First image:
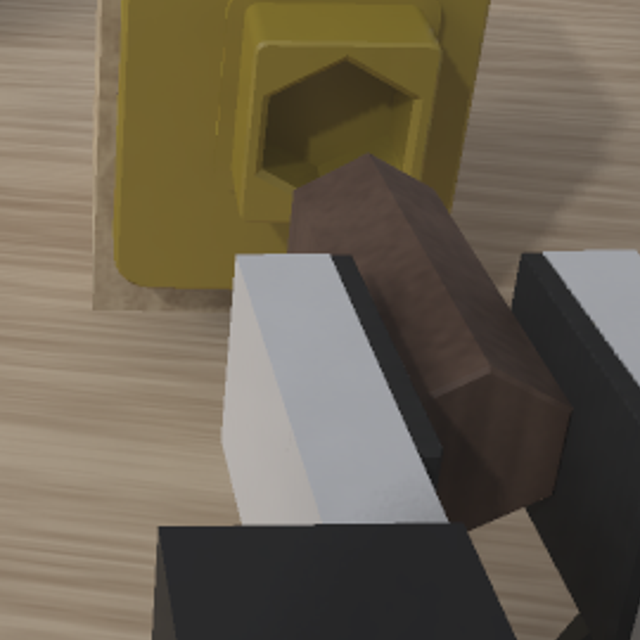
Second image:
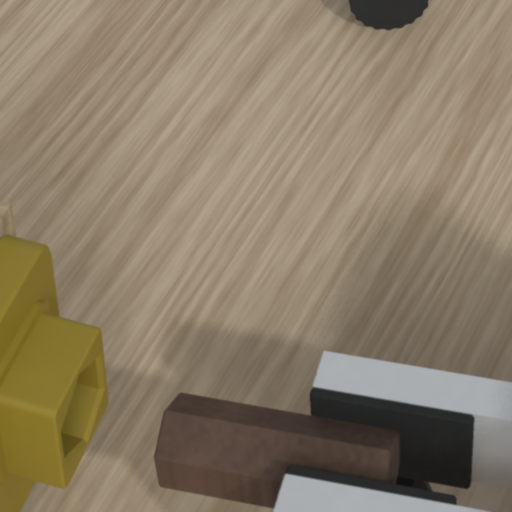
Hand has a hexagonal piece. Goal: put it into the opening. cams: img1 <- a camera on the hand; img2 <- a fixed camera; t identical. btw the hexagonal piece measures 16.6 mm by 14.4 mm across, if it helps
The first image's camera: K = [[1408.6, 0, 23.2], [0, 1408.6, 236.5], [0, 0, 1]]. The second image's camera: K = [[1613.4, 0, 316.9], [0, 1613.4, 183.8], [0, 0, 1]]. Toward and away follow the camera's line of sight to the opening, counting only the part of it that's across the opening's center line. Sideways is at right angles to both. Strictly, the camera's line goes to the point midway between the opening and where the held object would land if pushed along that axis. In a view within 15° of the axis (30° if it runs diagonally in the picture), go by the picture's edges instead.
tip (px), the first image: (358, 224)
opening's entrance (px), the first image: (337, 138)
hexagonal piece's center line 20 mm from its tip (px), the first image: (409, 325)
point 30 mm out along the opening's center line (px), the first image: (384, 288)
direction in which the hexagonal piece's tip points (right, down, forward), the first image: [-0.02, -0.47, 0.88]
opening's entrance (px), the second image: (83, 409)
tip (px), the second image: (168, 439)
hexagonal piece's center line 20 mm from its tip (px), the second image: (279, 459)
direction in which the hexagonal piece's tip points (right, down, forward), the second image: [-0.97, -0.14, 0.20]
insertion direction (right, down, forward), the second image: [-0.95, -0.24, 0.19]
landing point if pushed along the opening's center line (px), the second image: (84, 414)
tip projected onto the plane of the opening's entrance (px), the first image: (335, 150)
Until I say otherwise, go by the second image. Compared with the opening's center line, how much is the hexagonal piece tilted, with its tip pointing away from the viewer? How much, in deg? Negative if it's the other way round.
+2
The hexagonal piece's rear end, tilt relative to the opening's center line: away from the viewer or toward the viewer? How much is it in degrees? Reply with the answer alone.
toward, 2°
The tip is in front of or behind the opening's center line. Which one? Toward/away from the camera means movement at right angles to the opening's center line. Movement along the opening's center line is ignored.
behind
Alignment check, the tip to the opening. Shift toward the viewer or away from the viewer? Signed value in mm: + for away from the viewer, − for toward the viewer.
-1.4
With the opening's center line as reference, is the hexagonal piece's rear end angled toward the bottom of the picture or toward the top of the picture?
up
